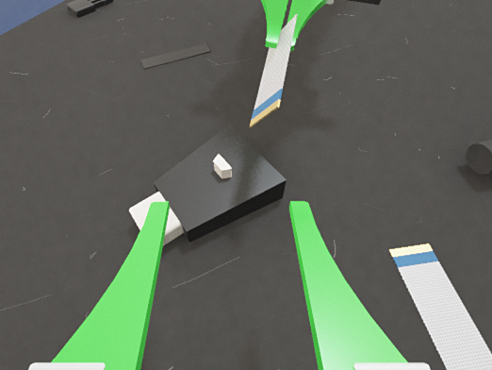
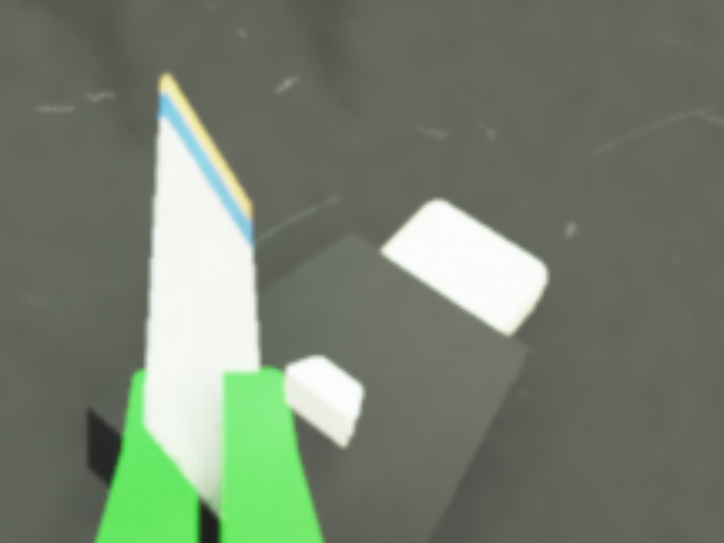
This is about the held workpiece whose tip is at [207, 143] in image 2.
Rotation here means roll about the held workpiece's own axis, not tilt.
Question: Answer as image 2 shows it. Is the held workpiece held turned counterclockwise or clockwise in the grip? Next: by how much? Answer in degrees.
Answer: 28° counterclockwise
